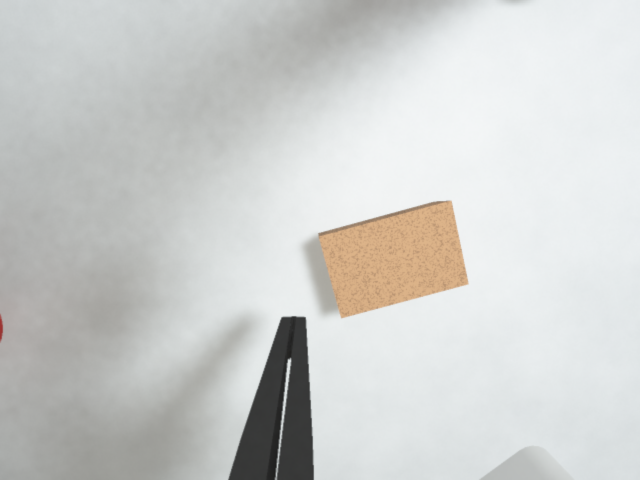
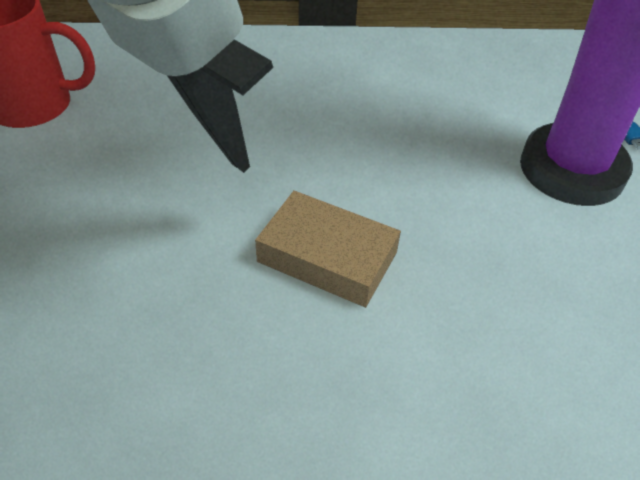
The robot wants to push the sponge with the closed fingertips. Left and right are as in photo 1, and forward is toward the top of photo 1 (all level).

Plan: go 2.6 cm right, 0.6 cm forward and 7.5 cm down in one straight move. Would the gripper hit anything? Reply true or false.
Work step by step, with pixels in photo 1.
Path of the gripper's tip: [294, 319] to [334, 272]
Height above the table: 6.6 cm to -0.9 cm
After 4.9 cm, a finger hits the sponge at [332, 285].
Answer: true
